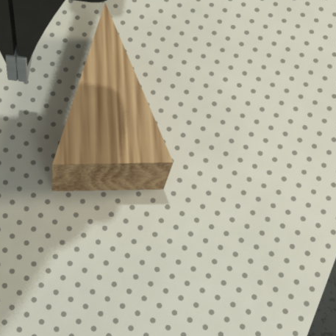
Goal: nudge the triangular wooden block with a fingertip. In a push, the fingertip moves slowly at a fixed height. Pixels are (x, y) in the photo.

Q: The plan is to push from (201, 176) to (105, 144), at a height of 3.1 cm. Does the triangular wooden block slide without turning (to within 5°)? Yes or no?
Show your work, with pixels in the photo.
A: In the photo, it goes mostly left.
The center of mass is at (107, 122). Projected to the push's height, it's at (108, 116).
The push's line passes below the center of mass.
Pushing left, below the center of mass, turns it clockwise.
Answer: No
